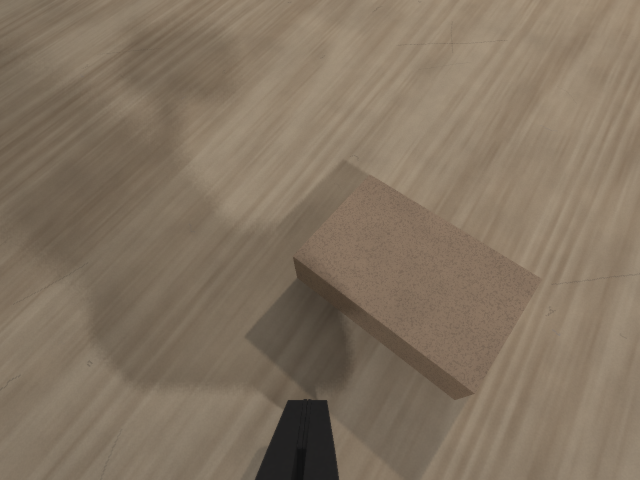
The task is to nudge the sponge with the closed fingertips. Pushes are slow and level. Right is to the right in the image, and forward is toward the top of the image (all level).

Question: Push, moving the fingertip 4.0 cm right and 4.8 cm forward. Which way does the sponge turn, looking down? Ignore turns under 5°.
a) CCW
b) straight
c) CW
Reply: b

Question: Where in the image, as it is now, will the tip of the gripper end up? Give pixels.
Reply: (387, 308)

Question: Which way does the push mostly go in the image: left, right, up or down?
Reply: up
